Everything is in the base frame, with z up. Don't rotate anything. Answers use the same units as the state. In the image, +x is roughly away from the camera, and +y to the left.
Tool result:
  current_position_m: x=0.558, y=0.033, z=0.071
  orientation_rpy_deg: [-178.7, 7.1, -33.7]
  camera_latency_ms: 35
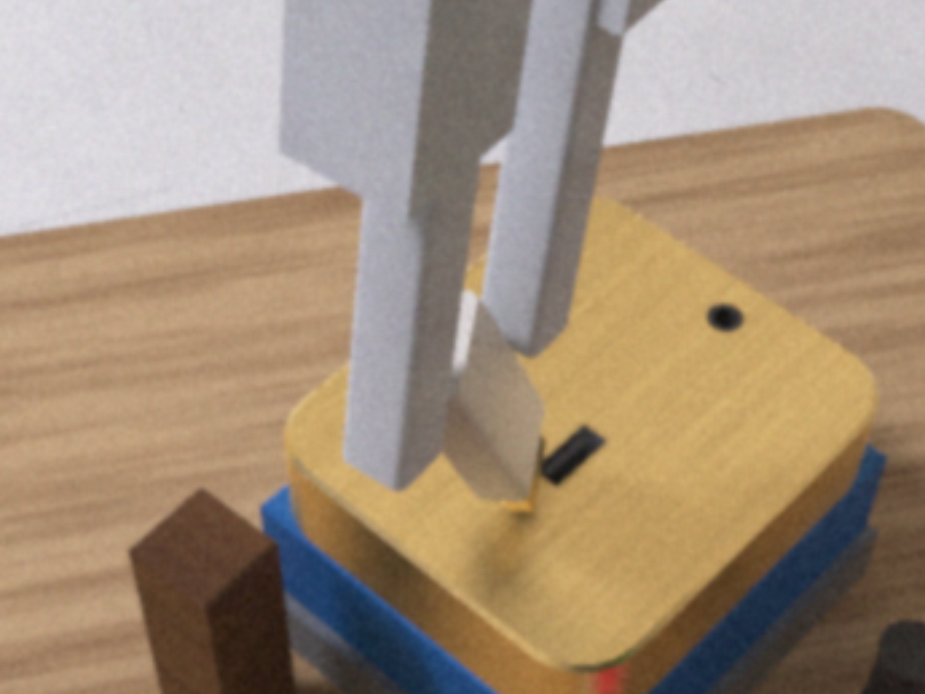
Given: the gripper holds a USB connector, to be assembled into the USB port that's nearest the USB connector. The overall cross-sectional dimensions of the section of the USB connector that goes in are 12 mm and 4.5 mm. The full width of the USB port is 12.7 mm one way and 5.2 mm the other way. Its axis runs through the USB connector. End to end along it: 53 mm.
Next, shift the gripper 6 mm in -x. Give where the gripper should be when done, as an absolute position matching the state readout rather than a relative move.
x=0.552, y=0.033, z=0.071

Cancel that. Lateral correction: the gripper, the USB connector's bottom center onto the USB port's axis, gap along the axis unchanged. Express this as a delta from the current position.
x=0.007, y=-0.007, z=0.000
